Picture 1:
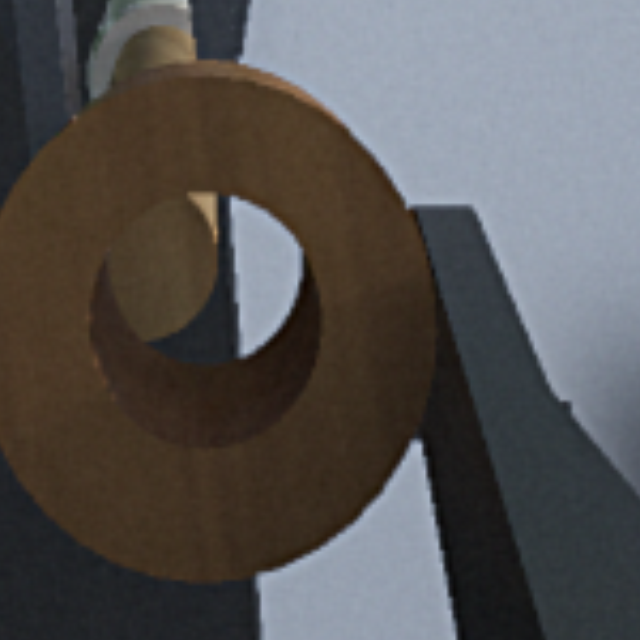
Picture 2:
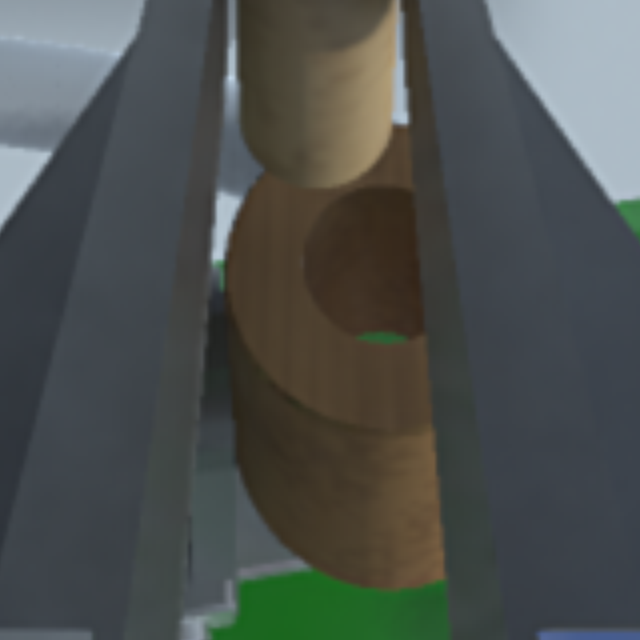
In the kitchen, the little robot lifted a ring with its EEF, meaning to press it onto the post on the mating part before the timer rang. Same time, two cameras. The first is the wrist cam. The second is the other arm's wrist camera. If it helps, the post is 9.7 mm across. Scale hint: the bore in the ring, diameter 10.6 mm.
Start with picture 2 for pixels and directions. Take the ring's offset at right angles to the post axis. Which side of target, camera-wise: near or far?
Near.
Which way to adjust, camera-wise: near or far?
Far.
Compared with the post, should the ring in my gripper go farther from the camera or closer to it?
It should go farther from the camera.
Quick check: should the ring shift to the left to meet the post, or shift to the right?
It should shift to the left.
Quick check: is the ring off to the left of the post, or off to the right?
It's off to the right.
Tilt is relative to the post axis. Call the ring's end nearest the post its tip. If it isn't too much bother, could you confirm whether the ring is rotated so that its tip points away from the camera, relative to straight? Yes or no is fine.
Yes
